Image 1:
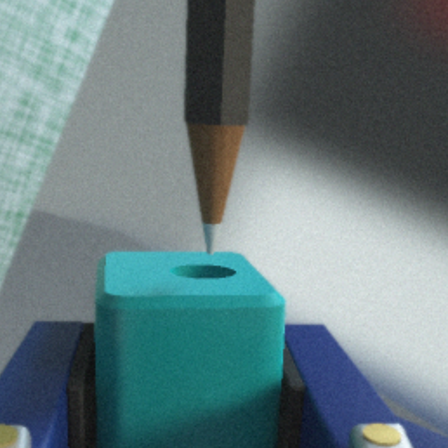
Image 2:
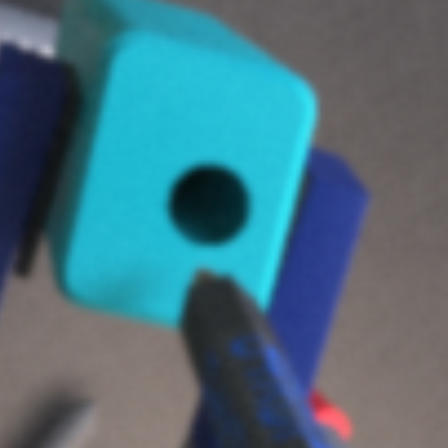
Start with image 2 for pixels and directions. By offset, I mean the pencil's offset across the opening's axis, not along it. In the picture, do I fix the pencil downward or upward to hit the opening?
Fix it upward in the picture.
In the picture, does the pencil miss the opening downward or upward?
It misses downward in the picture.
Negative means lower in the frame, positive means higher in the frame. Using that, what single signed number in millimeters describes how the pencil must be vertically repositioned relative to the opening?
+7.3 mm
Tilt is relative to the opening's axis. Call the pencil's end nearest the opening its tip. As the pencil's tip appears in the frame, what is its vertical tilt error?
Tip tilted up
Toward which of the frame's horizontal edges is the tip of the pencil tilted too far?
Toward the top edge
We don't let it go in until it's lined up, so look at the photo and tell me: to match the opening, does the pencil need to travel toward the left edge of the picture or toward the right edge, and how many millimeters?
Toward the right edge, 2.3 mm
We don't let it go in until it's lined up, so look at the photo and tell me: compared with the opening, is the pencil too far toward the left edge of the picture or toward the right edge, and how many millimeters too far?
Toward the left edge, 2.3 mm
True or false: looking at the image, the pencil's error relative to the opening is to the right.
False
